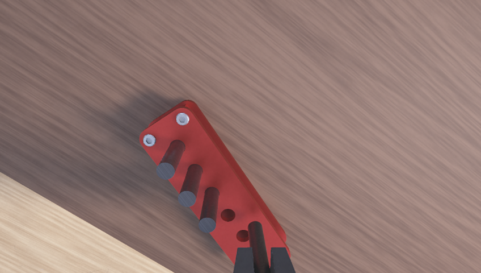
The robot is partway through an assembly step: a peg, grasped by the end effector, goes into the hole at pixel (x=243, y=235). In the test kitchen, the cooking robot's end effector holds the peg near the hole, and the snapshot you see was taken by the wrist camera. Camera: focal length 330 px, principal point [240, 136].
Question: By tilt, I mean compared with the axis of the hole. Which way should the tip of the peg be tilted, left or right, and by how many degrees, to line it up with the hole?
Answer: Right, 2 degrees
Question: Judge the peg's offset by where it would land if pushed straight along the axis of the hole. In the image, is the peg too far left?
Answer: No
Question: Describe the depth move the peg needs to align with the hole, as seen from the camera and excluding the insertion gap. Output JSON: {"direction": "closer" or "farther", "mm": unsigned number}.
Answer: {"direction": "farther", "mm": 11.0}
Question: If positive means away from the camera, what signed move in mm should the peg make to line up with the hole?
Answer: +11.0 mm
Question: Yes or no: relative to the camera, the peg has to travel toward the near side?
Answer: No
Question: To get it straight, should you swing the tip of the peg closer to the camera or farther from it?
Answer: farther
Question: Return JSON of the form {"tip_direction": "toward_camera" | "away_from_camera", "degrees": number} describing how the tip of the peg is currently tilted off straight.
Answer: {"tip_direction": "toward_camera", "degrees": 3}
